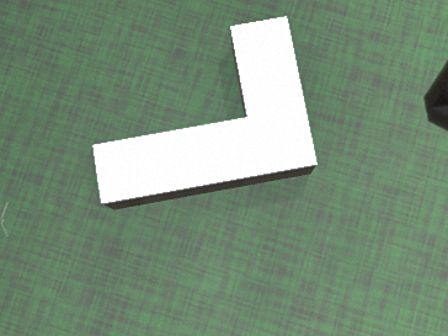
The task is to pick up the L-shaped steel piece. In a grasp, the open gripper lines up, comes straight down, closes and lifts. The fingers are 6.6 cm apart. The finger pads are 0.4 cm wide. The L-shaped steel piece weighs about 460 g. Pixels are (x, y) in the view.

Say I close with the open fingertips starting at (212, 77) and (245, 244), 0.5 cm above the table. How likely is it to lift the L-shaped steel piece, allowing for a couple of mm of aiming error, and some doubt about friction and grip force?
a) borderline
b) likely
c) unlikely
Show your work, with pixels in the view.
Way in: clear.
The fingers overlap it by 2.0 cm from their tips.
Width at the pads: 2.0 cm
Once gripped, the pads press on it head-on.
Weight: about 460 g
Center of mass: (225, 133), 0.8 cm horizontally from the middle of where it's gripped
The pads can hold that.
Answer: b
